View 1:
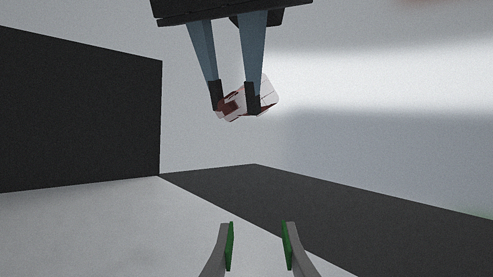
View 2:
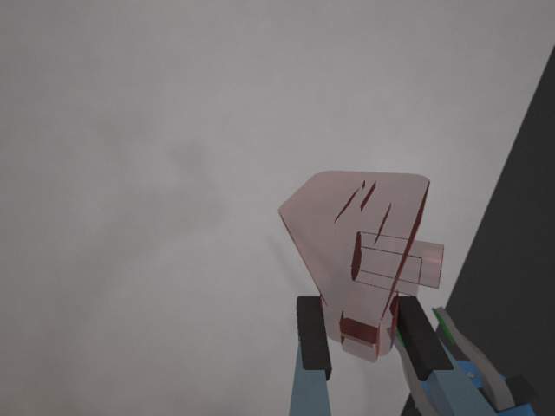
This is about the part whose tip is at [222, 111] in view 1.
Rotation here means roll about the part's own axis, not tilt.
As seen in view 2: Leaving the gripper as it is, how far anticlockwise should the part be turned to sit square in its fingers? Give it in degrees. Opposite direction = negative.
31

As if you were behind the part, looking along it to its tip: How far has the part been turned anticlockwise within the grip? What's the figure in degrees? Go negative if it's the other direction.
-31

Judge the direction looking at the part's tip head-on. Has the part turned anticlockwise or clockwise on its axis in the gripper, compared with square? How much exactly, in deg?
31 degrees anticlockwise

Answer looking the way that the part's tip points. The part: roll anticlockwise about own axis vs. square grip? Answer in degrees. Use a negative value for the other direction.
-31

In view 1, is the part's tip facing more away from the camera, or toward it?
toward
